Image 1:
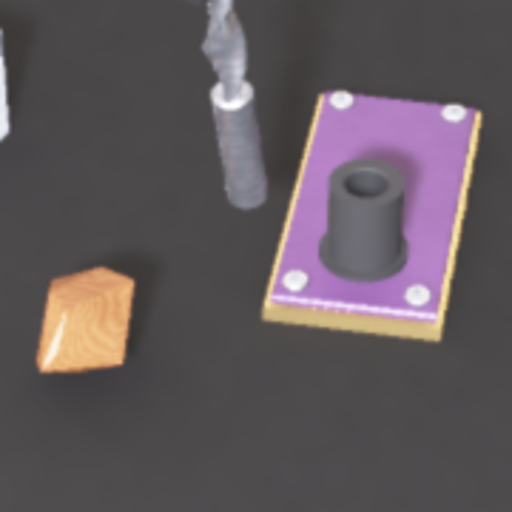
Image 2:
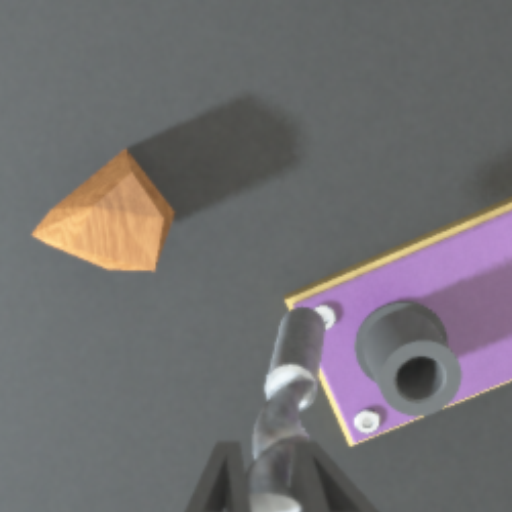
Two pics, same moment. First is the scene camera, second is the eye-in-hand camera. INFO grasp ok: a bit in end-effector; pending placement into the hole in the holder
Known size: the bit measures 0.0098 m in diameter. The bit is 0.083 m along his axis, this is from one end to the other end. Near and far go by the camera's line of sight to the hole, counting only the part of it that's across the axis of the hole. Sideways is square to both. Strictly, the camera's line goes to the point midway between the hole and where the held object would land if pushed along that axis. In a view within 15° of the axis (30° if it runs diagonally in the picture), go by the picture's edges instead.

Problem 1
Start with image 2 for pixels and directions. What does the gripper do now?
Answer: Tilt the bit's tail end 9° right and 5° away from the camera, pivoting on its leading end. Shift the bit 18.6 mm right and 27.1 mm away from the camera. Then slide it straight in.
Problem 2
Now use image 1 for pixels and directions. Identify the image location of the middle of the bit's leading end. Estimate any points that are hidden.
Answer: (248, 196)
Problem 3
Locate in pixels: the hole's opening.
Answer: (366, 182)
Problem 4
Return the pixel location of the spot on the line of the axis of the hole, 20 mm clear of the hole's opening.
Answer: (368, 119)
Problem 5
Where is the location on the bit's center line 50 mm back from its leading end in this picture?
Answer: (225, 50)
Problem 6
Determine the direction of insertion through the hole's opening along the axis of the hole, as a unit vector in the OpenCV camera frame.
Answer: [-0.05, 0.76, 0.64]
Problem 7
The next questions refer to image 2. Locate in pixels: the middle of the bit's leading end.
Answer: (303, 326)
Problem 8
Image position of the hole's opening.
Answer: (420, 379)
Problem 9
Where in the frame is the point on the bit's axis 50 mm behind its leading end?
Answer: (285, 418)
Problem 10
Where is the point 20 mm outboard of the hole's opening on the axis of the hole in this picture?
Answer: (441, 414)
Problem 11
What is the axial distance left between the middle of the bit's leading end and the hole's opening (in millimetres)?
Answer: 7.5 mm
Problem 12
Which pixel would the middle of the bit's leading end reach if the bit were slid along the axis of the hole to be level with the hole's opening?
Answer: (299, 315)
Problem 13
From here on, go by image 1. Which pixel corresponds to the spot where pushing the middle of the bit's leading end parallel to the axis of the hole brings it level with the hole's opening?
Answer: (248, 219)
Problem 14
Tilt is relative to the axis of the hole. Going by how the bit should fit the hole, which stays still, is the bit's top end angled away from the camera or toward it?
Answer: The top end is angled 9 degrees toward the camera.
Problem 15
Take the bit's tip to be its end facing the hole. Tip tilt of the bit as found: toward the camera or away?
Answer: As found, the tip is tilted 9° away from the camera.
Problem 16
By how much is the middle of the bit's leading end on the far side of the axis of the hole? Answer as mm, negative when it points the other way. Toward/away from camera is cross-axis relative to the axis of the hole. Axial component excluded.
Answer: -15.5
